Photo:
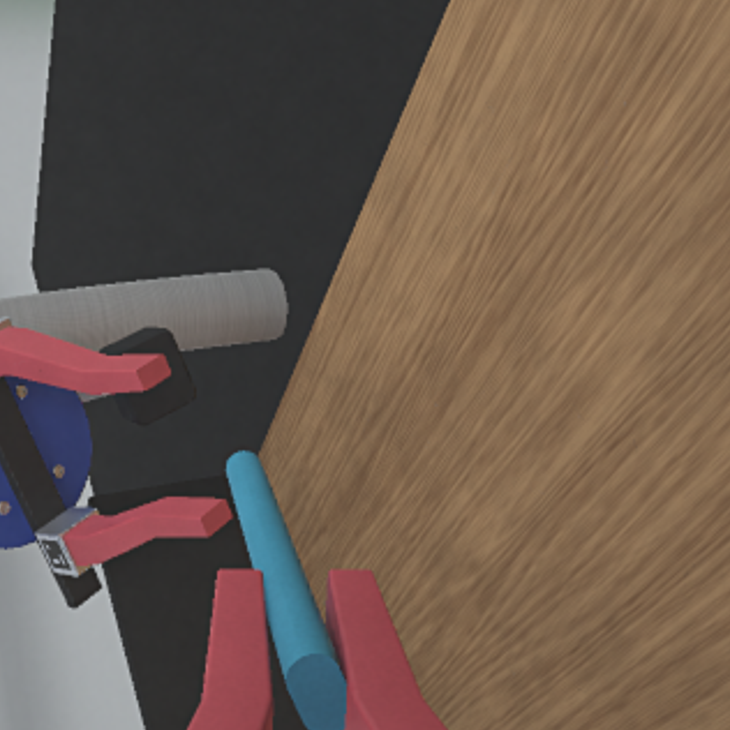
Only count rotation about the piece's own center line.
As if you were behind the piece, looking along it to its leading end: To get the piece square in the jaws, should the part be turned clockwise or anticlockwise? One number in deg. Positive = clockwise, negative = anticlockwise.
23.0
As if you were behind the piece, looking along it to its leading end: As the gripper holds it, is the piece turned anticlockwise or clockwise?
anticlockwise
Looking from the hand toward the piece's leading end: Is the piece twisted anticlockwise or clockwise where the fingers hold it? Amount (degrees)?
23.0° anticlockwise
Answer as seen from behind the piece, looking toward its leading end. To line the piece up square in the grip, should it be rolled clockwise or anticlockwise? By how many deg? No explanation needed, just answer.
23.0° clockwise
